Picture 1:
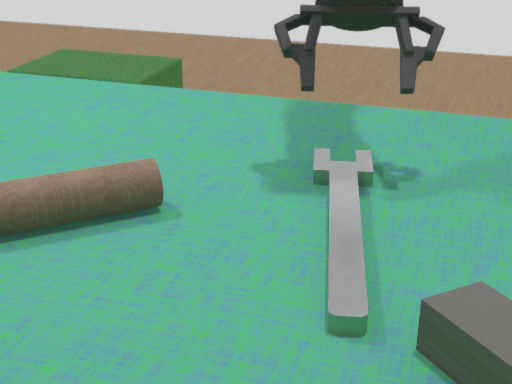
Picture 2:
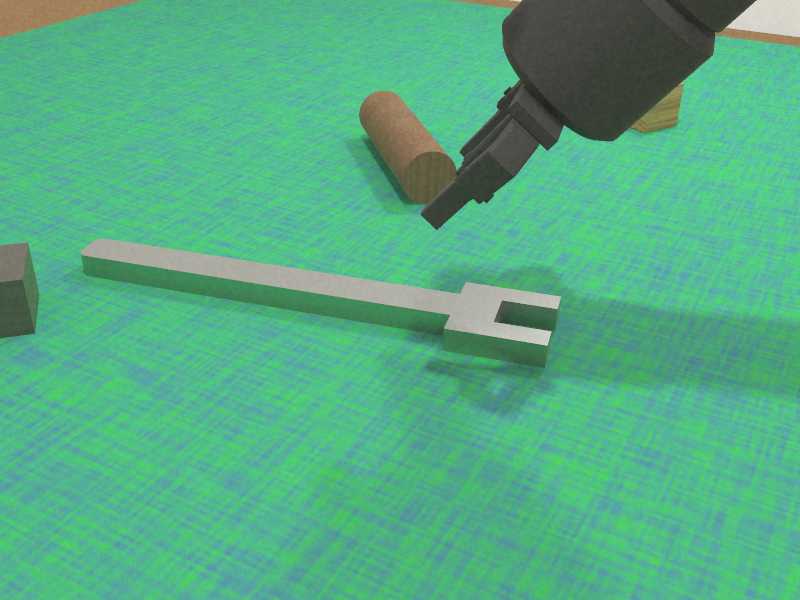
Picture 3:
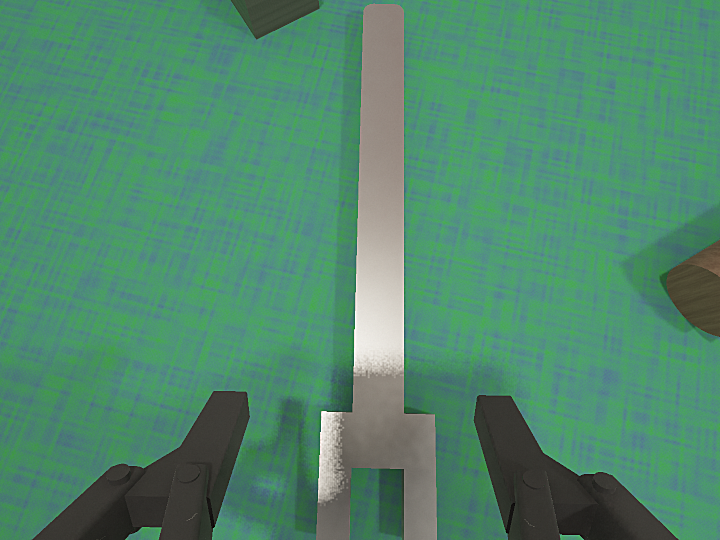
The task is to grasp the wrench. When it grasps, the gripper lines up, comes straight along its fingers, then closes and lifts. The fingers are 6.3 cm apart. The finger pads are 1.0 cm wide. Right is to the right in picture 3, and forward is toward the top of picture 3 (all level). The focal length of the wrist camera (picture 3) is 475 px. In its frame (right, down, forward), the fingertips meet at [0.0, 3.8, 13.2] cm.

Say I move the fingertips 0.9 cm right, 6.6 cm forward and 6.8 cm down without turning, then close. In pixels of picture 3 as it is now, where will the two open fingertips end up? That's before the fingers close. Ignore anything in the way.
[312, 251] and [452, 253]

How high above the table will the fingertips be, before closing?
1.0 cm

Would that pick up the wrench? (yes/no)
yes
